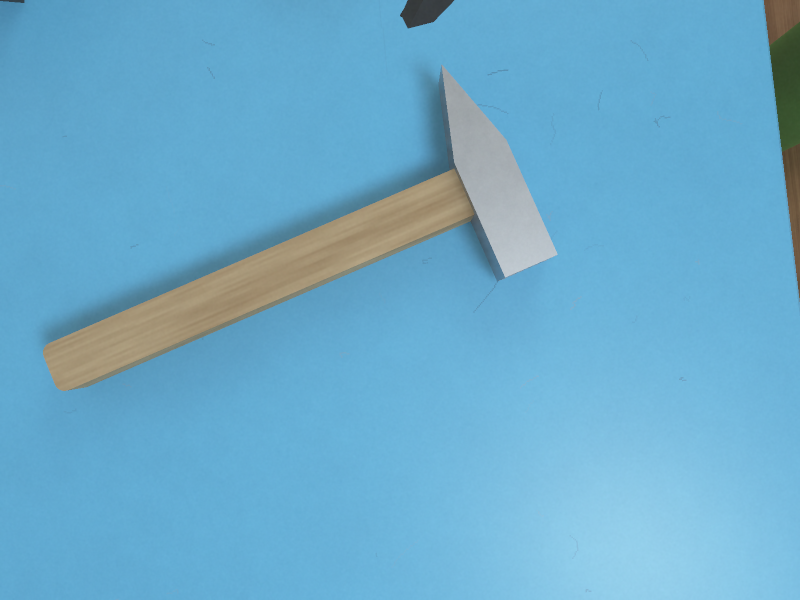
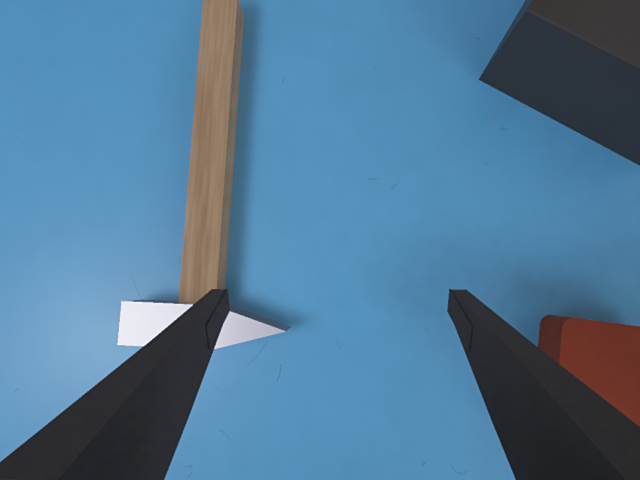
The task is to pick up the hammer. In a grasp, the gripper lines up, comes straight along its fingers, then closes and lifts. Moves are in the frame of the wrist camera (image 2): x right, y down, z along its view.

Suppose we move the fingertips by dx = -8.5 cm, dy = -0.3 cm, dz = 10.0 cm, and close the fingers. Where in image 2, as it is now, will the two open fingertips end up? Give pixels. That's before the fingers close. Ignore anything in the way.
(131, 272) and (264, 271)

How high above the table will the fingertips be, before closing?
2.8 cm

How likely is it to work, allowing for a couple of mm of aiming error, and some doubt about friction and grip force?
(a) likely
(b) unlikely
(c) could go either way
b

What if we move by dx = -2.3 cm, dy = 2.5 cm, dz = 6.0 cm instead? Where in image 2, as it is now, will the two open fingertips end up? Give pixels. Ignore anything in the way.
(210, 329) and (369, 329)

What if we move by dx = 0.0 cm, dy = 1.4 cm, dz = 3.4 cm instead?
(244, 318) and (425, 318)
